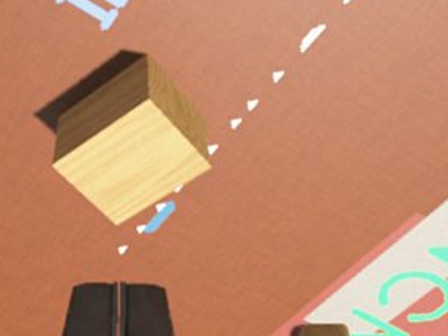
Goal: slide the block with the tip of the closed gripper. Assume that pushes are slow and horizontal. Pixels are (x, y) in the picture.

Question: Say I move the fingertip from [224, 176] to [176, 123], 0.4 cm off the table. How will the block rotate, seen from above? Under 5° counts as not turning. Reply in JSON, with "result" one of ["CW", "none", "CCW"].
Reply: {"result": "CCW"}
